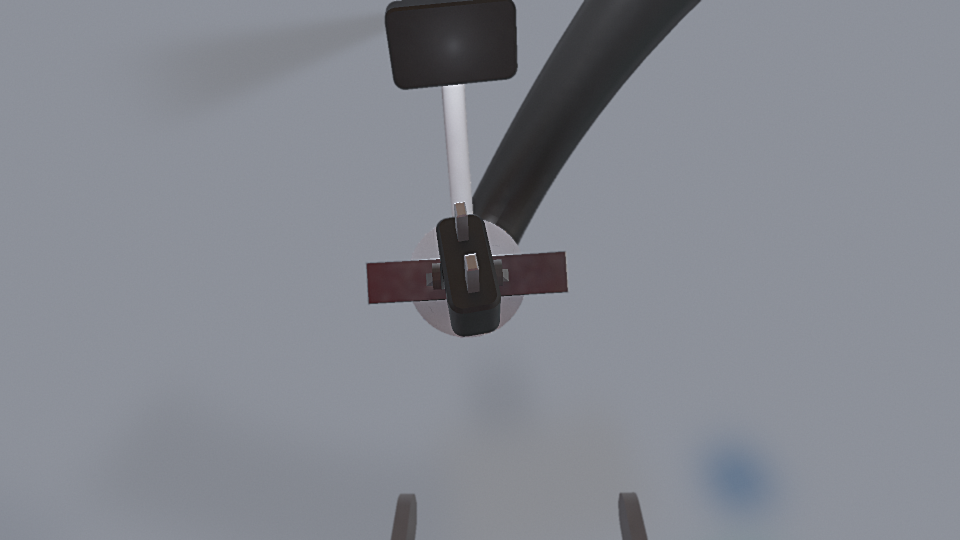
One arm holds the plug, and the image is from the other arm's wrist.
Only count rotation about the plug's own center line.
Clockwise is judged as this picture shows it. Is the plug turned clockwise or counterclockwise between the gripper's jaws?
counterclockwise

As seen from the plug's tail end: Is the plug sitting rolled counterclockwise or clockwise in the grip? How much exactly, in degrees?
7 degrees clockwise

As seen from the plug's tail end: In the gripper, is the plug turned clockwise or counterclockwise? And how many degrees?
7 degrees clockwise
